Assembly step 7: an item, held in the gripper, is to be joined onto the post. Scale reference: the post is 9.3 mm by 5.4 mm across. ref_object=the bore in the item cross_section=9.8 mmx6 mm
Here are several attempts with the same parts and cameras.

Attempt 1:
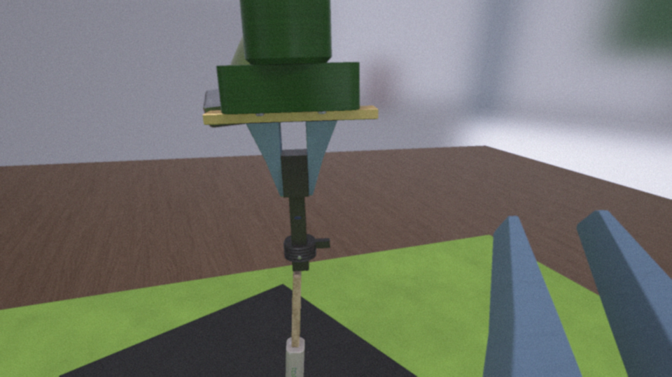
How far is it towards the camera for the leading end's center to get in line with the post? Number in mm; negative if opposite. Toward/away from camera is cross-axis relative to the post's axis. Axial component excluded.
0.0
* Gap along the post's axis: 4.6 mm

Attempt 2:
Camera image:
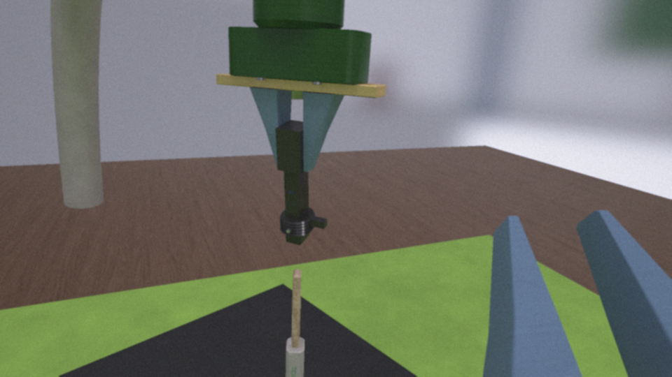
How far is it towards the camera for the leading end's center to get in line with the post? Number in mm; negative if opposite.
4.5
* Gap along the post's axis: 22.4 mm

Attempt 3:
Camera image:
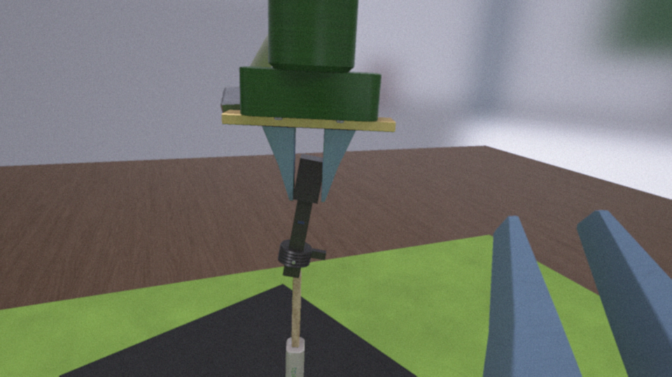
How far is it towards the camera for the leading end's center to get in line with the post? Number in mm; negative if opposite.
-3.8
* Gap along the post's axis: 2.0 mm

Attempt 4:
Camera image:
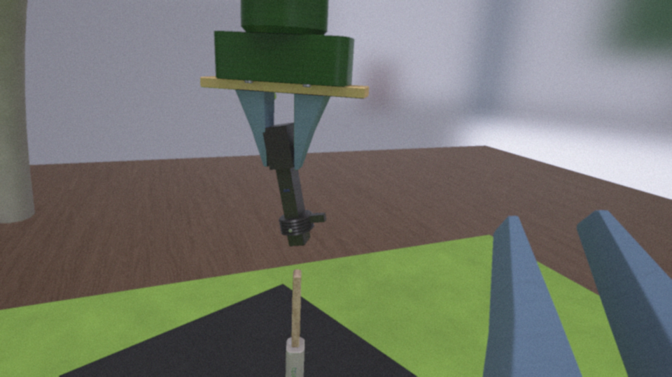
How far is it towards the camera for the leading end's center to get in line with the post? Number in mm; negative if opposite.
2.9
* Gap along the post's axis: 20.5 mm
